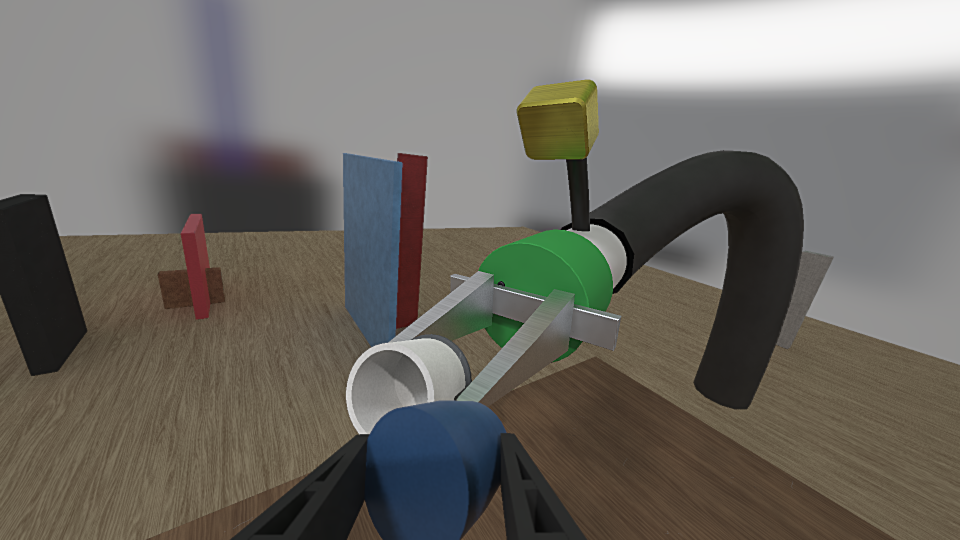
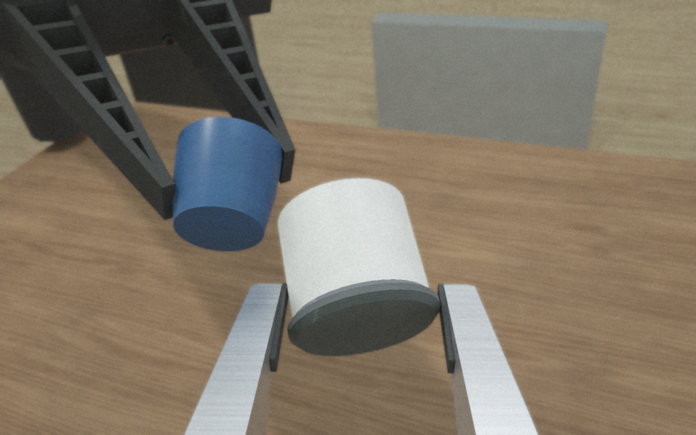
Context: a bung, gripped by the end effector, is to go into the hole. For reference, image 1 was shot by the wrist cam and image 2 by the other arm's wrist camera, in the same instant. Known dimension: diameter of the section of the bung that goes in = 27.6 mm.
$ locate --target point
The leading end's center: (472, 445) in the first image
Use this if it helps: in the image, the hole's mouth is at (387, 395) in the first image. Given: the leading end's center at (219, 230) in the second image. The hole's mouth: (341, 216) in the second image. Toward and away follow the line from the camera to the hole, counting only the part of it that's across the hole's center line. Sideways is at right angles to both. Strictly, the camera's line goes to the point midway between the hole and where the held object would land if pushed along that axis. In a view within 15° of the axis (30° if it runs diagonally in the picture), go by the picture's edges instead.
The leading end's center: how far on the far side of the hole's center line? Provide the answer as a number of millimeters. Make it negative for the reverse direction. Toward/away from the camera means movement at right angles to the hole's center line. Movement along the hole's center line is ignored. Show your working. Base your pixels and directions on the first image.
The first image: leading end at (472, 445), hole at (387, 395)
The second image: leading end at (219, 230), hole at (341, 216)
Let g be the gap along the axis, d the offset away from the first image's camera, and s the offset downward in the first image
s ≈ 24.7 mm
In the first image it looks -17.7 mm out along the axis: 0.58 g + 0.8 d - 0.15 s = -17.7
In the second image it looks 3.2 mm out along the axis: 0.86 g - 0.4 d - 0.31 s = 3.2
Solving: g = 3.4 mm, d = -19.9 mm
Final answer: -19.9
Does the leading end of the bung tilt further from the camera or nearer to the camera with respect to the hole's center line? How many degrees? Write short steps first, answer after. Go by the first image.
Leading end at (472, 445)
20 mm back along its center line: (426, 471)
If it were straight, that would be at (441, 478)
The difference has a component of 11.7 px further from the camera
At about 4.01 px/mm, that's 11.7 / 4.01 = 2.9 mm
Its back end leans asin(2.9 / 20) = 8° that way, so its leading end points nearer to the camera
Final answer: 8° nearer
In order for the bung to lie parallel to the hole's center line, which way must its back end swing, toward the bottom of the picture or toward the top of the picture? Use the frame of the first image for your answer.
down
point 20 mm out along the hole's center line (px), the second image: (328, 154)
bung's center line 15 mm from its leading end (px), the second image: (226, 182)
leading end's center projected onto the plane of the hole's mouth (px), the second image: (220, 241)
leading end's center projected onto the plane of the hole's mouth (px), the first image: (476, 440)
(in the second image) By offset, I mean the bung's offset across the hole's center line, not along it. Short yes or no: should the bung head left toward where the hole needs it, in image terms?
No
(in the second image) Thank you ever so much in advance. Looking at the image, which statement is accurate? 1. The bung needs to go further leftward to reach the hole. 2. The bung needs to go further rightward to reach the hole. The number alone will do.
2
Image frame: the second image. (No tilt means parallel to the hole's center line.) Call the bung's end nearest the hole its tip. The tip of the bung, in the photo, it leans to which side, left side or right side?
left
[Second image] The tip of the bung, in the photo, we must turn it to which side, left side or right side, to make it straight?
right
